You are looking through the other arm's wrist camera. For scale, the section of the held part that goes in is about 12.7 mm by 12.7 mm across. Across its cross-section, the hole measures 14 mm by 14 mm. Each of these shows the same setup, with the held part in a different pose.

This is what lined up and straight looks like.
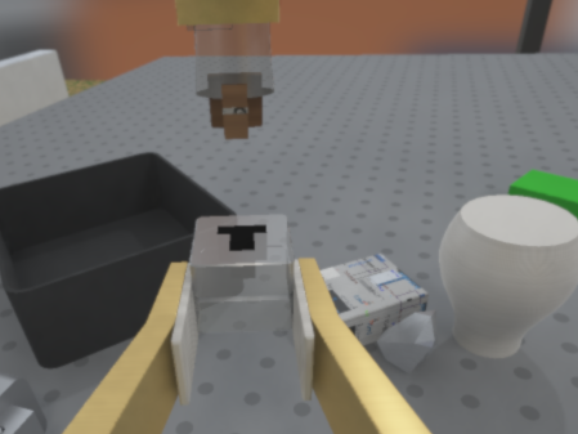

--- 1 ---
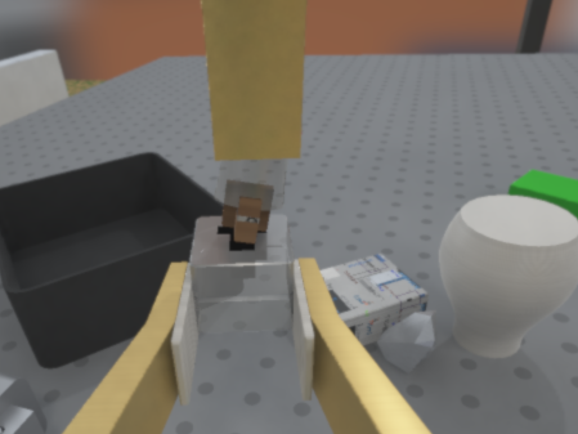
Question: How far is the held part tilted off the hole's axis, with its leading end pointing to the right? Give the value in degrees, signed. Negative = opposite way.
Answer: -10
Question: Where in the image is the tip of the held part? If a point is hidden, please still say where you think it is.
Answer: (244, 232)
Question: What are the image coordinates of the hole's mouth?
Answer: (241, 237)
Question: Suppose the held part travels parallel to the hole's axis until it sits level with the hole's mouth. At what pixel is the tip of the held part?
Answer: (244, 241)
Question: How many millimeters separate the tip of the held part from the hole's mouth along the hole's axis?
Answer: 2.7 mm

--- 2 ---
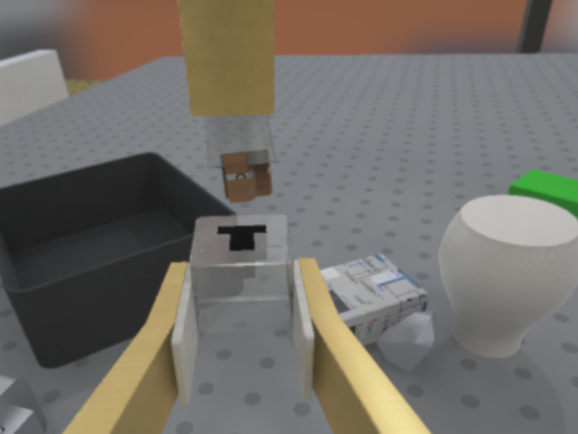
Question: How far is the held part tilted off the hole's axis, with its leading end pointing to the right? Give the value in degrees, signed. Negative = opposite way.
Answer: 4
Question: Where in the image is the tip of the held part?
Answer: (245, 198)
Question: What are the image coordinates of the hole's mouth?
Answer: (241, 237)
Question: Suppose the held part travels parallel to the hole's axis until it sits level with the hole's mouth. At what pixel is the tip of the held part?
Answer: (247, 234)
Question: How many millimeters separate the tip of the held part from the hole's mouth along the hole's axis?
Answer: 10.9 mm
